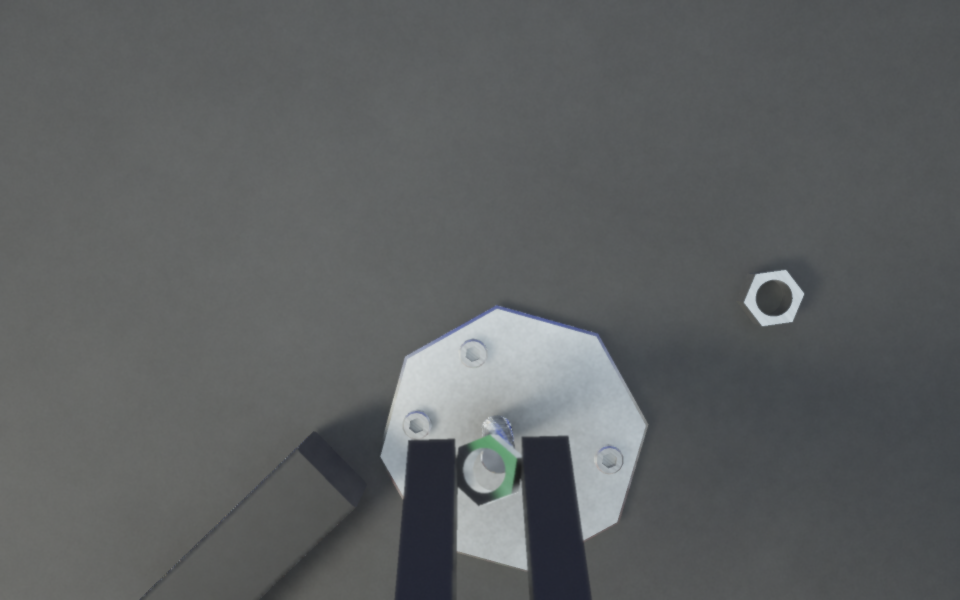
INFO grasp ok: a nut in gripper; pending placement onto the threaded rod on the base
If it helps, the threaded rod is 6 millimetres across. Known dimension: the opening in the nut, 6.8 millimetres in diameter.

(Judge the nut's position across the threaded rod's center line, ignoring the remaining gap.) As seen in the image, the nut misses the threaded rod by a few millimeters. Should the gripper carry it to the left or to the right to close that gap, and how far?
To the right, 1 mm

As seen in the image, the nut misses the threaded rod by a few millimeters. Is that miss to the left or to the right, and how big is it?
To the left, 1 mm

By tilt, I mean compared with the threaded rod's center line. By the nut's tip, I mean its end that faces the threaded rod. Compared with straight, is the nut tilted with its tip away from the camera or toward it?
It's tilted with its tip away from the camera.

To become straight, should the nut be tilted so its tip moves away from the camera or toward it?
It should be tilted so its tip moves toward the camera.

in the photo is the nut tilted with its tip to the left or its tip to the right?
right

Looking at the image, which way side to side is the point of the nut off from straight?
Right

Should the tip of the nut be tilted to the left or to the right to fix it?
The tip should be tilted to the left.

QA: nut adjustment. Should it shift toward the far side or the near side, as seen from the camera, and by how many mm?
Near side, 1 mm

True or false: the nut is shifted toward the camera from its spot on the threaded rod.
False
